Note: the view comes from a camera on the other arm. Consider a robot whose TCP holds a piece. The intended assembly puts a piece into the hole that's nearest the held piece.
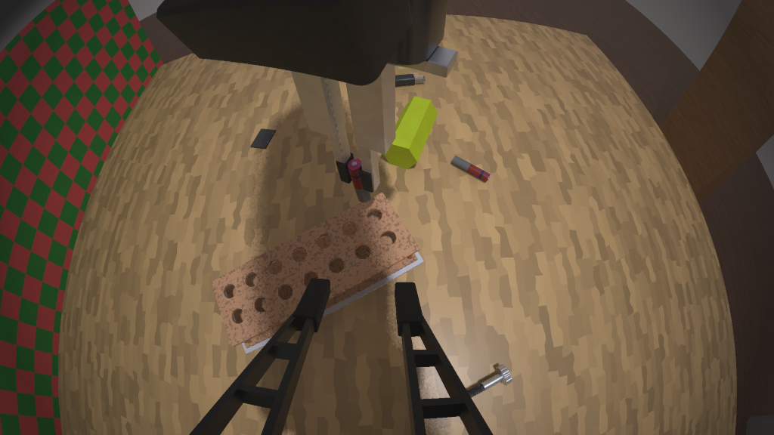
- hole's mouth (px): (374, 215)
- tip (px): (364, 197)
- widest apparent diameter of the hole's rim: 15 px
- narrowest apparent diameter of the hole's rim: 13 px
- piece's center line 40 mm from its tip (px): (355, 167)
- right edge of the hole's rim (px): (381, 214)
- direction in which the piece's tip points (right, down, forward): [0.09, 0.46, 0.89]
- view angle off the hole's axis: 27°
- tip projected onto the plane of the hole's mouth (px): (367, 211)
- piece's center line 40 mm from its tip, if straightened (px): (358, 168)
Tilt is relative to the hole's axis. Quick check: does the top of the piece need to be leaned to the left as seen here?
No.
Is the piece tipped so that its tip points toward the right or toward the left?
Its tip points toward the right.
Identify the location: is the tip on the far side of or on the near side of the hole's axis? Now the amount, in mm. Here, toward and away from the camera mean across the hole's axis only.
far side, 5.4 mm
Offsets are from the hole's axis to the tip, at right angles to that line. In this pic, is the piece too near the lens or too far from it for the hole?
Too far
